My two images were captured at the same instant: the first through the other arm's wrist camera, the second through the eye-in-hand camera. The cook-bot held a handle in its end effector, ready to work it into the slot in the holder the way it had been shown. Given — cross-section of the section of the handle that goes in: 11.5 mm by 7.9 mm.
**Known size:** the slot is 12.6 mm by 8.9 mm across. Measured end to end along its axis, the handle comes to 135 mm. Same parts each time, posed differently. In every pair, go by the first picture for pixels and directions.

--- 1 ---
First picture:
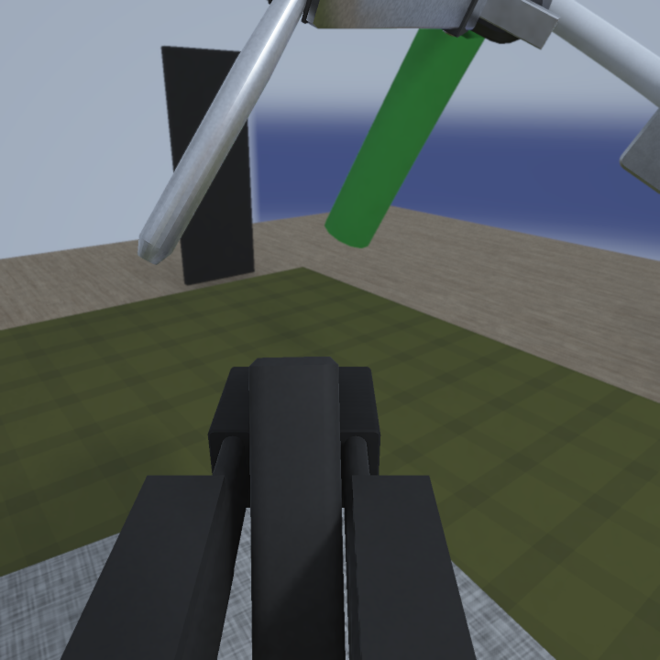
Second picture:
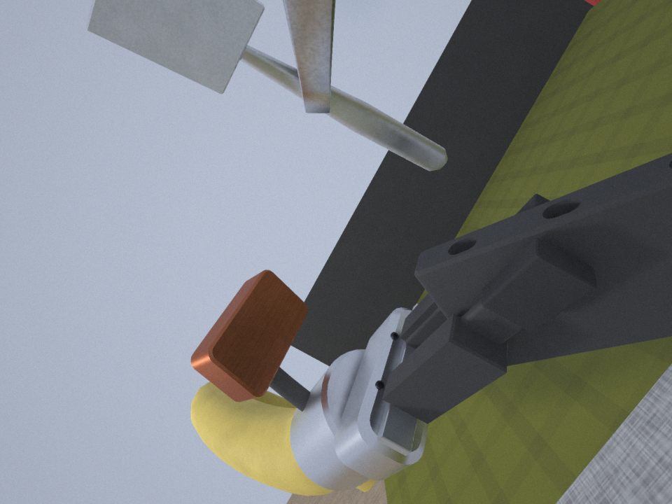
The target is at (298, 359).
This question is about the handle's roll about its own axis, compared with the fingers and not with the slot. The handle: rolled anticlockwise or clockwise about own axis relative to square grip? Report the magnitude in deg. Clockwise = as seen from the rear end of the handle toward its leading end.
Anticlockwise, 24°
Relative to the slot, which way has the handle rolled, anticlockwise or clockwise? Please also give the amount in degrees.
Anticlockwise, 16°
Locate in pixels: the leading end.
(147, 258)
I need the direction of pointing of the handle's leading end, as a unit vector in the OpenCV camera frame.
[-0.51, 0.85, 0.09]

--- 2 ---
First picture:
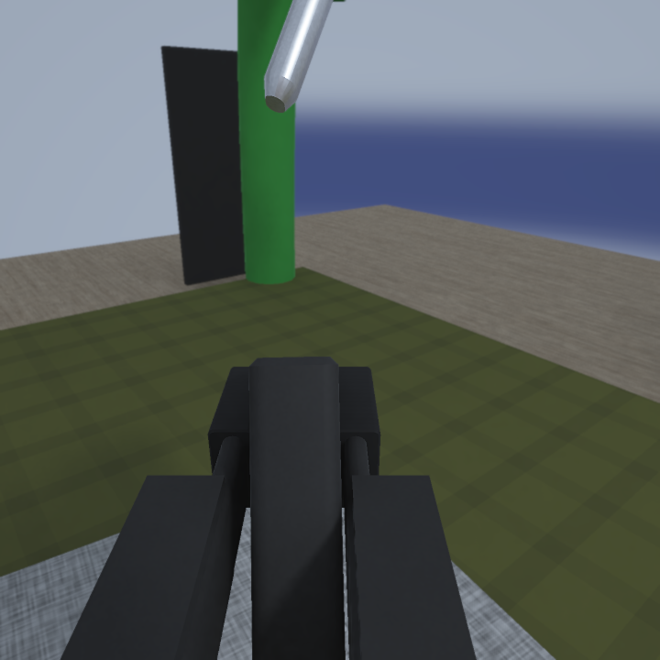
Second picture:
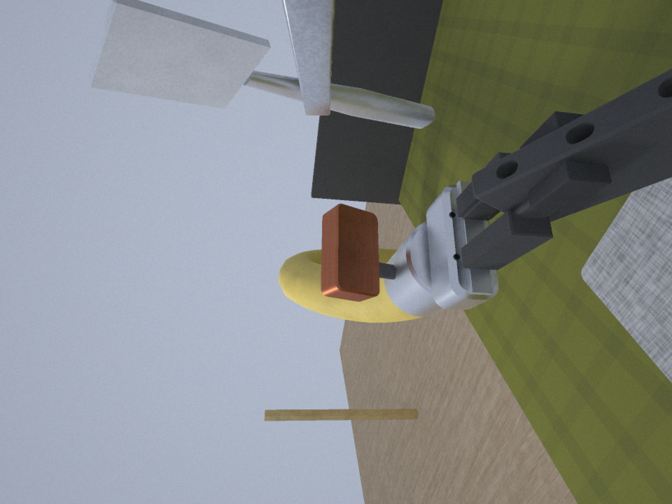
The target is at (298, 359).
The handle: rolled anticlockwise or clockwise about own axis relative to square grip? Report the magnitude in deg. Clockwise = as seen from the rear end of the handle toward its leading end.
0°
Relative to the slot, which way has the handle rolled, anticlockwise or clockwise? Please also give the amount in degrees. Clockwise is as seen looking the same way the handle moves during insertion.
0°
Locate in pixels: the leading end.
(275, 104)
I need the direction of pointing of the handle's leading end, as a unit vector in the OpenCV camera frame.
[-0.32, 0.94, -0.10]

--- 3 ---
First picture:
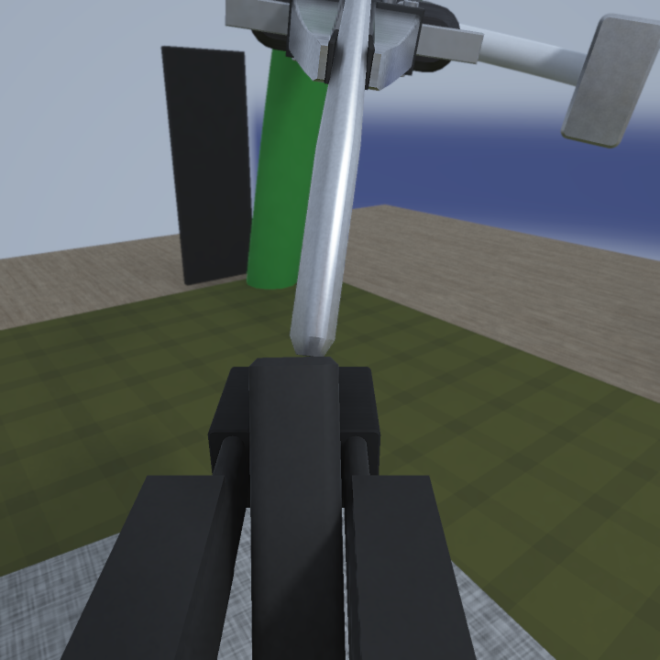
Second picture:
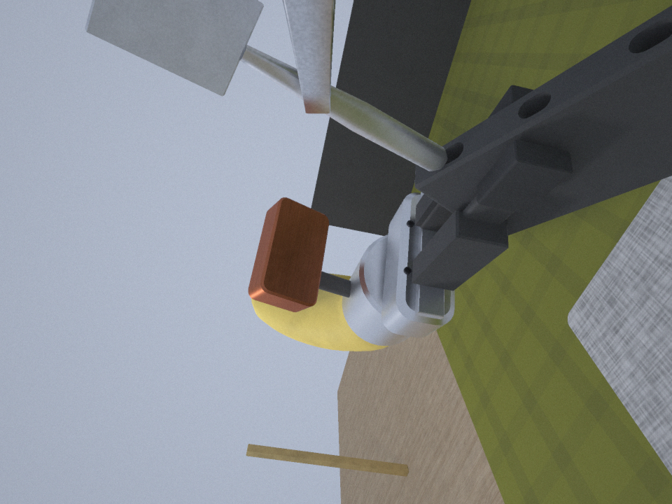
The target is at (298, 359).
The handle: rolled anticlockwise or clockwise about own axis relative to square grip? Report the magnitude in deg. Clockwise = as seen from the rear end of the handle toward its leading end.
Anticlockwise, 32°
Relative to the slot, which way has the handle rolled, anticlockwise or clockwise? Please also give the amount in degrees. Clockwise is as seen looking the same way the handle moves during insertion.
Anticlockwise, 32°
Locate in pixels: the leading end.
(309, 356)
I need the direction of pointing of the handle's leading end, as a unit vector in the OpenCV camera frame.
[-0.13, 0.99, -0.07]

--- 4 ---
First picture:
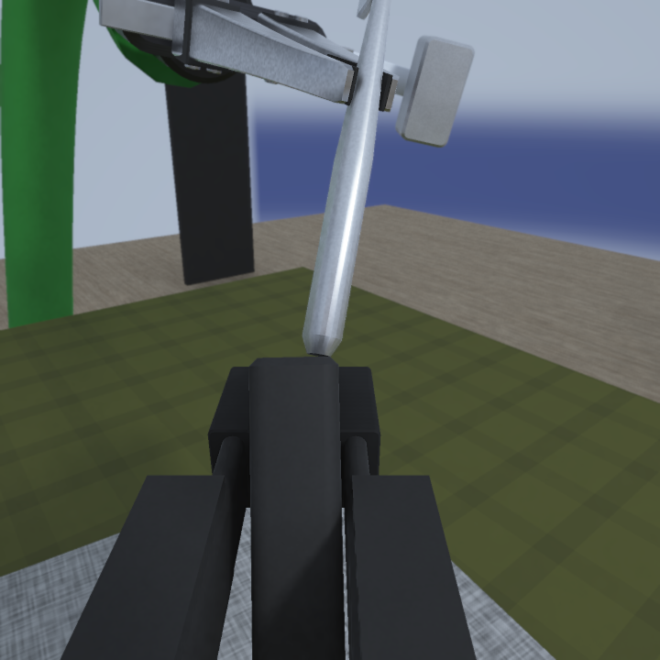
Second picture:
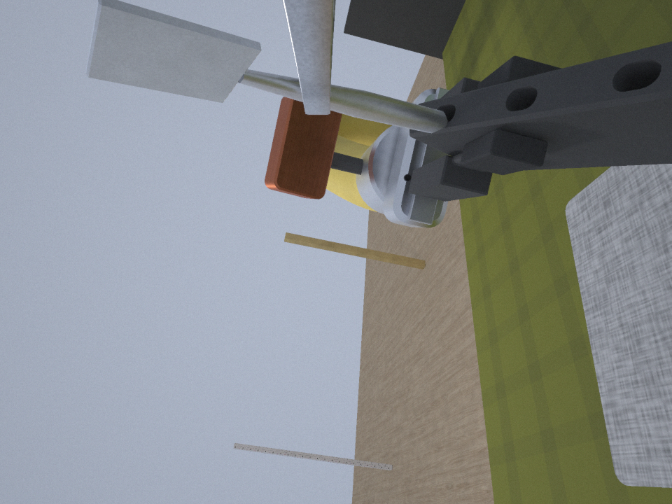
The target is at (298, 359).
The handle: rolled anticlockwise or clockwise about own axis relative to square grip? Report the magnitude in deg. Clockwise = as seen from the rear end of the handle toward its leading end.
Clockwise, 7°
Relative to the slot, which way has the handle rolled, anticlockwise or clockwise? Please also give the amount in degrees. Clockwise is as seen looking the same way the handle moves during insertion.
Anticlockwise, 19°
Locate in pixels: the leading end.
(318, 355)
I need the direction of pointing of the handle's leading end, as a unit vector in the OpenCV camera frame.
[-0.17, 0.98, -0.14]
